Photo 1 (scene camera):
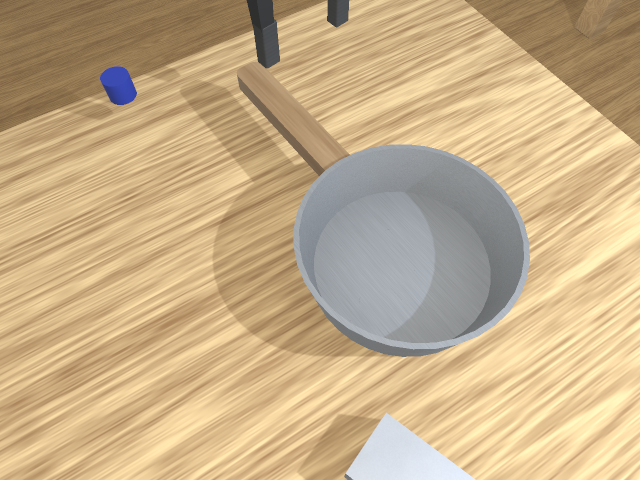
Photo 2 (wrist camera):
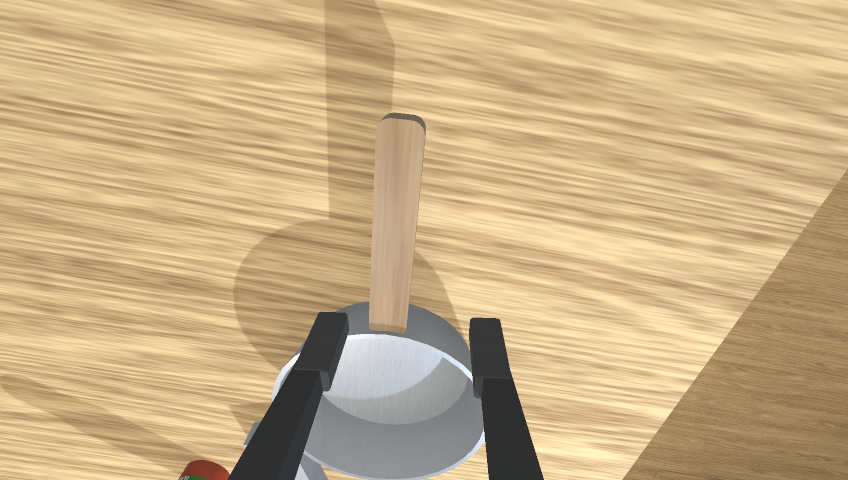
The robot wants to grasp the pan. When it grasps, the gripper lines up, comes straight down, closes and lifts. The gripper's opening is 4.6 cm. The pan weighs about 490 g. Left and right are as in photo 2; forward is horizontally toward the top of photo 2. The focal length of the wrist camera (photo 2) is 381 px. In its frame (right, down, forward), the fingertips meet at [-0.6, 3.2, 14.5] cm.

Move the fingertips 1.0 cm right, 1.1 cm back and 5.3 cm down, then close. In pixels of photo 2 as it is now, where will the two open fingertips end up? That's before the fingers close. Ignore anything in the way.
[391, 272] and [480, 275]

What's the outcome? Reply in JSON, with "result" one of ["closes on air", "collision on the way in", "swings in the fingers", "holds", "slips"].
{"result": "closes on air"}

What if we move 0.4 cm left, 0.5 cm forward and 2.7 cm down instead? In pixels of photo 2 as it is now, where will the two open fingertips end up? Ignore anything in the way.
[352, 272] and [457, 276]

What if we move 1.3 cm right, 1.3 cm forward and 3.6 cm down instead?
[391, 247] and [494, 250]

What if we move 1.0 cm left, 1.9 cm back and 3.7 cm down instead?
[347, 301] and [441, 305]

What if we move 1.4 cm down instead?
[356, 299] and [467, 303]
